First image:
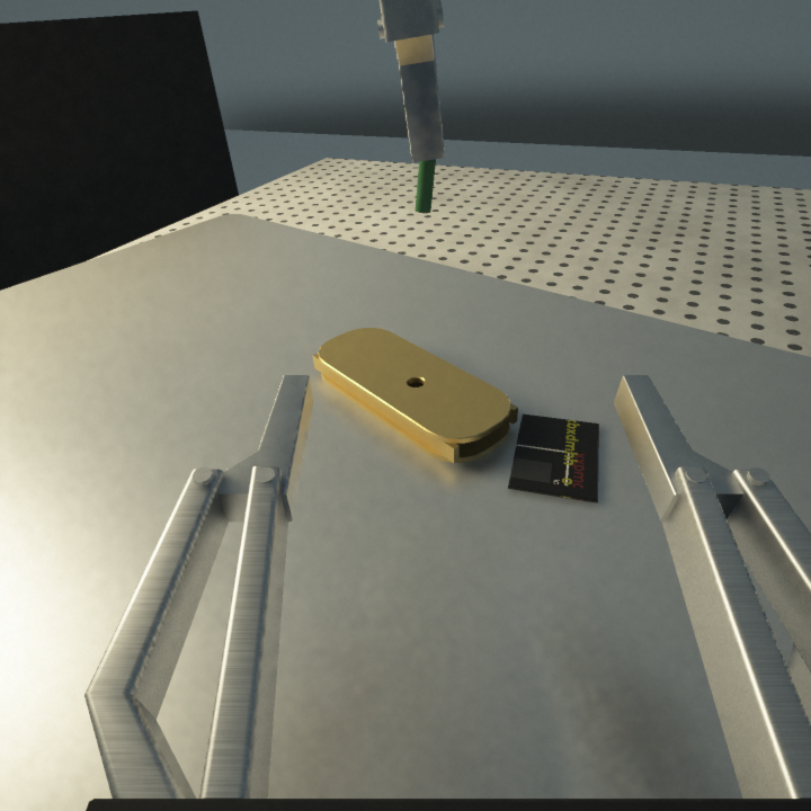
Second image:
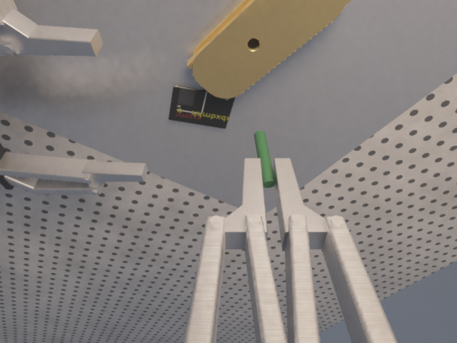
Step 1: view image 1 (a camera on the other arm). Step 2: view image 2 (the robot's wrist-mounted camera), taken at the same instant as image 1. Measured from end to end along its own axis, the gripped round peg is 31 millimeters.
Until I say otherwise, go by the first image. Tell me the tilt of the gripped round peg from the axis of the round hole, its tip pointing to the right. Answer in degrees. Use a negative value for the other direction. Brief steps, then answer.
Tip at (422, 211)
10 mm back along its center line: (425, 183)
If it were straight, that would be at (422, 183)
The difference has a component of 3.4 px to the right
At about 2.69 px/mm, that's 3.4 / 2.69 = 1.3 mm
Its tail end leans asin(1.3 / 10) = 7° that way, so its tip points to the left
Final answer: -7

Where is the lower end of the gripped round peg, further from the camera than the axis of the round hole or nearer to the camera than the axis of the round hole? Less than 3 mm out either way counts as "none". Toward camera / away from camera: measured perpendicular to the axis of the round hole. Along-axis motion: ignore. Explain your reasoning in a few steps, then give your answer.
The first image: tip at (422, 211), round hole at (415, 382)
The second image: tip at (259, 134), round hole at (253, 44)
Let g be the gap along the axis, d the offset away from the first image's camera, and s the offset to the right in the first image
s ≈ 5.9 mm
In the first image it looks 65.1 mm out along the axis: 0.83 g + 0.56 d - 0.01 s = 65.1
In the second image it looks -4.7 mm across the axis (right is positive): 0.98 d - 0.17 s = -4.7
Solving: g = 81.1 mm, d = -3.8 mm
Final answer: Nearer

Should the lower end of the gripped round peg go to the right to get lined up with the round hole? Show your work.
Tip at (422, 211), round hole at (415, 382)
Gap along the axis ≈ 81.1 mm
Pushed straight in, it lands at (428, 386)
Its miss has a component of 12.5 px to the right
Scale that way ≈ 2.12 px/mm
Offset = 12.5 / 2.12 = 5.9 mm
Final answer: No
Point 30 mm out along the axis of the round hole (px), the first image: (413, 325)
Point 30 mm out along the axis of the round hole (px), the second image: (257, 69)
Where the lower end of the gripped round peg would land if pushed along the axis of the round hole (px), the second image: (247, 53)

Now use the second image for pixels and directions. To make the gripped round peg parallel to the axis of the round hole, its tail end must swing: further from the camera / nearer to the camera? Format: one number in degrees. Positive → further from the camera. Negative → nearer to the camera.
-8

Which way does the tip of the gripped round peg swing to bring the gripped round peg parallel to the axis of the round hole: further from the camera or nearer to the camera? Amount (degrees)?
8° further
